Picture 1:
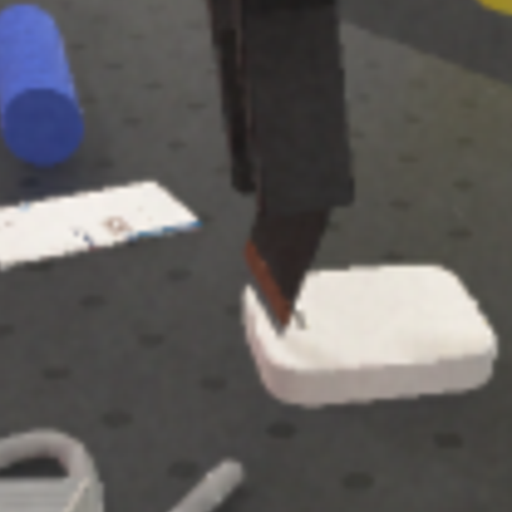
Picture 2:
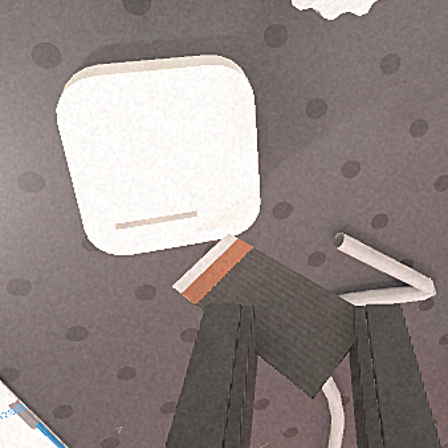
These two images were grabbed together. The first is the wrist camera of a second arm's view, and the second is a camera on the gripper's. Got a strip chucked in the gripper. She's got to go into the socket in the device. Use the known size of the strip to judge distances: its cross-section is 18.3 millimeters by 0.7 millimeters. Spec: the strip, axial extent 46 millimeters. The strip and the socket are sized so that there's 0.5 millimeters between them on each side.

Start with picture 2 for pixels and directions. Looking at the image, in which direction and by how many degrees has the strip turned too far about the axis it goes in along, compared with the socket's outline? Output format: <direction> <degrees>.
counterclockwise 19
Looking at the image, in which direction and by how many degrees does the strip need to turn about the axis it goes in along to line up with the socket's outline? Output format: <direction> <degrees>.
clockwise 19
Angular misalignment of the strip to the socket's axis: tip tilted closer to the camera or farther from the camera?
Farther
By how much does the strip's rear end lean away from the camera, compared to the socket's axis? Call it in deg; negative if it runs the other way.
-10
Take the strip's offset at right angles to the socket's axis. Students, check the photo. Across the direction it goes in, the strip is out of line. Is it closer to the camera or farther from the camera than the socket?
Farther
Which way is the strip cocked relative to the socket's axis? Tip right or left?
Left
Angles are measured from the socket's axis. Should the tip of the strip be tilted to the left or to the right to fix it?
The tip should be tilted to the right.
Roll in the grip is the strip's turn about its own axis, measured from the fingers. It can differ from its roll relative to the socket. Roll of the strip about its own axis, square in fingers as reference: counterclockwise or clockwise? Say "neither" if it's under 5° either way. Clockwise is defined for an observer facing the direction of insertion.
Counterclockwise
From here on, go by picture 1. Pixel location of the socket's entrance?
[294, 308]
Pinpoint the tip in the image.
[260, 303]
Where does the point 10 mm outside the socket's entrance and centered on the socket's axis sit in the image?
[294, 264]
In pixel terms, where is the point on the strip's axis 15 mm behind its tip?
[276, 258]
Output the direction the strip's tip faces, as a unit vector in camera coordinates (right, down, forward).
[-0.28, 0.46, 0.84]
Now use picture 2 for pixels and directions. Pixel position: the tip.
[202, 259]
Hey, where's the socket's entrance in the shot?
[156, 221]
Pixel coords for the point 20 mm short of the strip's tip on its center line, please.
[253, 294]
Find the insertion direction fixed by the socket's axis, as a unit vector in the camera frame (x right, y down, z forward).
[-0.26, -0.43, 0.87]
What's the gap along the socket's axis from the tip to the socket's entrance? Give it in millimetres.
7 mm
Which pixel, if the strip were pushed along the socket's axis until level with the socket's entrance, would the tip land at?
[199, 242]
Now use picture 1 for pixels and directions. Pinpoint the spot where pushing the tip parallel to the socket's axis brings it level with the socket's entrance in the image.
[261, 333]
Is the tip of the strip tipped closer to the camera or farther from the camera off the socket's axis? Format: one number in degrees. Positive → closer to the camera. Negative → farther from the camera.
-28
